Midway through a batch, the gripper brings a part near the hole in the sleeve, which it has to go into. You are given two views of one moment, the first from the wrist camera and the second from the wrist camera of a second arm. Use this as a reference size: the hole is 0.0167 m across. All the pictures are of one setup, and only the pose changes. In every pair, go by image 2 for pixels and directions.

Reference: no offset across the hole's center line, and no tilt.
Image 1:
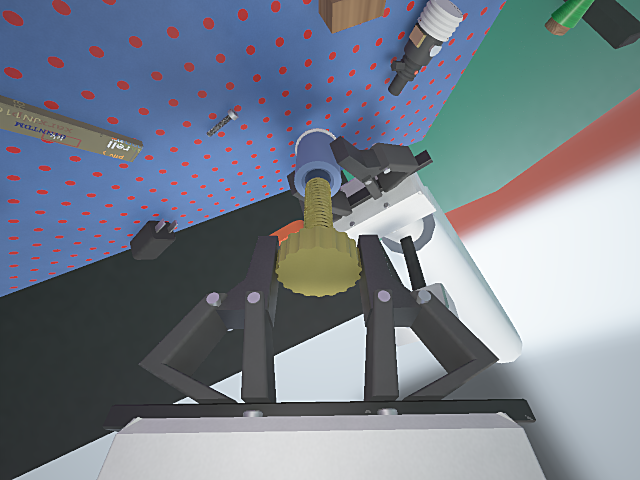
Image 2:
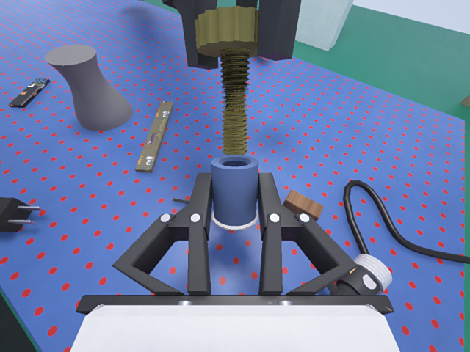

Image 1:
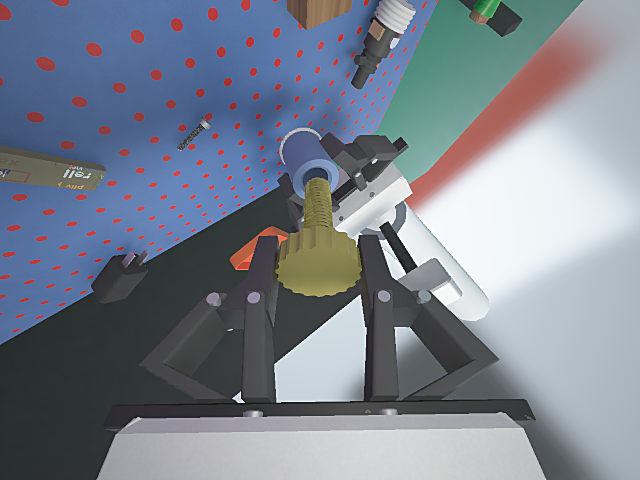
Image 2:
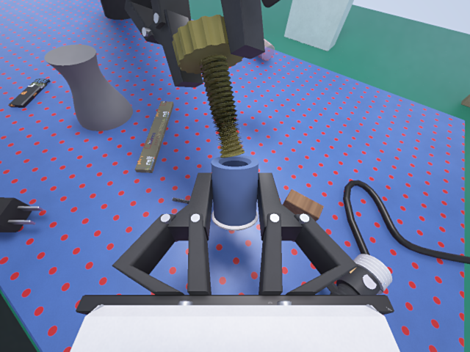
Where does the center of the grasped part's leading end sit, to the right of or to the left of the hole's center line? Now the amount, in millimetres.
1.4 mm left
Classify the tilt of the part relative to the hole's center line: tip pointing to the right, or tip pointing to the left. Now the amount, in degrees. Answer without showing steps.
12° right
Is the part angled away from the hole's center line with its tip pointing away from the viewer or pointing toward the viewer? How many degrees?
9° toward
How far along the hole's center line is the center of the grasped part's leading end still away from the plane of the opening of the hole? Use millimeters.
4.4 mm
